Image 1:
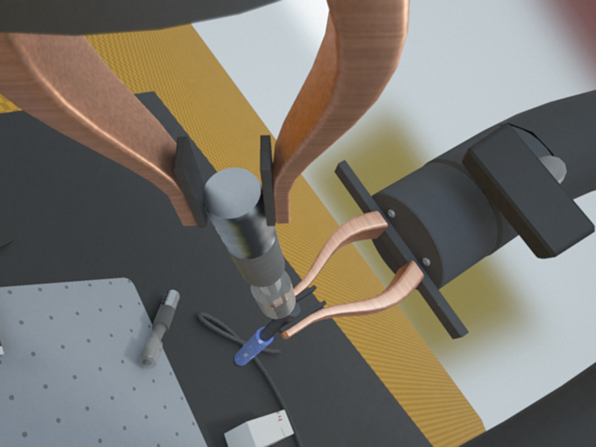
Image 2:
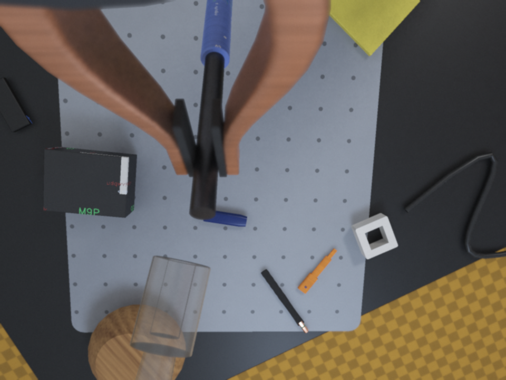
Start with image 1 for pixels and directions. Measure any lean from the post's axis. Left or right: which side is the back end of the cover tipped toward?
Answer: Left
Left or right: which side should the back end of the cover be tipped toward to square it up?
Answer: Right
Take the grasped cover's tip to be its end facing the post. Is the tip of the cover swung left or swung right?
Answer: It's swung right.
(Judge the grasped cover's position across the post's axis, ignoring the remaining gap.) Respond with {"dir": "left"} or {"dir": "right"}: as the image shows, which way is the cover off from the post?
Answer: {"dir": "left"}
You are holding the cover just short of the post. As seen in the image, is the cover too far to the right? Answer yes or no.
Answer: No
